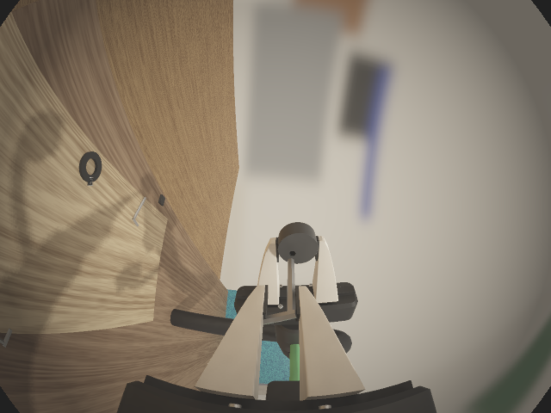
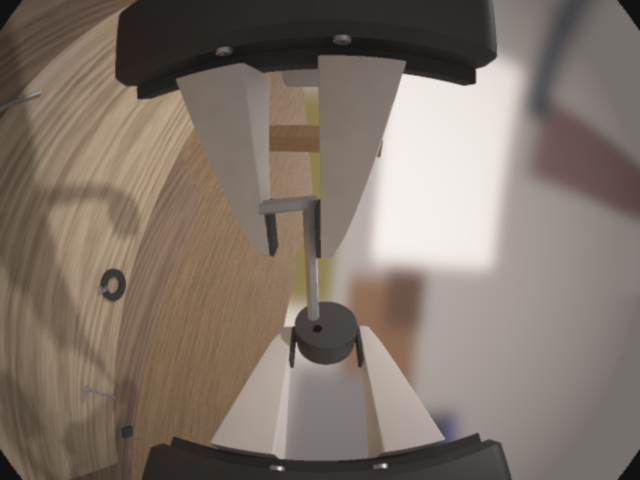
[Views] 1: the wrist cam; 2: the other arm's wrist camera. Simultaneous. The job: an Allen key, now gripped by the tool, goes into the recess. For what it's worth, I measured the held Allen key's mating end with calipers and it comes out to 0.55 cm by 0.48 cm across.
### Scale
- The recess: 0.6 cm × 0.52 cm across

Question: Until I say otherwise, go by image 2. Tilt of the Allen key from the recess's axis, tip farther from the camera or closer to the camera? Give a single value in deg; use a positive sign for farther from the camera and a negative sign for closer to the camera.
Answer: -8

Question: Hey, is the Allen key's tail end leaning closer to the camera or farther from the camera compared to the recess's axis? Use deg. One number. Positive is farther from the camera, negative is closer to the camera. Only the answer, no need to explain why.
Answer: +8
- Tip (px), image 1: (290, 260)
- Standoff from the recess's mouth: 8 mm
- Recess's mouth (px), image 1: (292, 253)

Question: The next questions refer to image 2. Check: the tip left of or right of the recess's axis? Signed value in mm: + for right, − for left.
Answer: -2

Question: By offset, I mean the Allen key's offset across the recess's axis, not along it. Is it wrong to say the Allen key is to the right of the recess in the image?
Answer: Yes

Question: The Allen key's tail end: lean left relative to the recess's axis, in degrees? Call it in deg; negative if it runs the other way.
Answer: +1
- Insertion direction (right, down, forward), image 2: [0.00, 0.87, 0.49]
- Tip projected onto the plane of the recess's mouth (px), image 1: (290, 253)
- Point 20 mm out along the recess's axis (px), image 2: (316, 300)
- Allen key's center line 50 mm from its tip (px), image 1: (291, 308)
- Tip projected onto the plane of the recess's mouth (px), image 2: (313, 328)
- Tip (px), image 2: (313, 317)

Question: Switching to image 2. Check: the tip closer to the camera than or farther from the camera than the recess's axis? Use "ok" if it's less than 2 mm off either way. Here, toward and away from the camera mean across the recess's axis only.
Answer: ok
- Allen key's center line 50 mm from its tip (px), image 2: (309, 215)
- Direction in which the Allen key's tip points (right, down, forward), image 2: [0.02, 0.93, 0.36]
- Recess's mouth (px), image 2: (317, 328)

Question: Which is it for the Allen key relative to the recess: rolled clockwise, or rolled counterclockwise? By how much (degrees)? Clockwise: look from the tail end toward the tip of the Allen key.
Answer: Hard to tell from this view: probably between 1° clockwise and 27° counterclockwise. I'd look again from closer, or from another side.
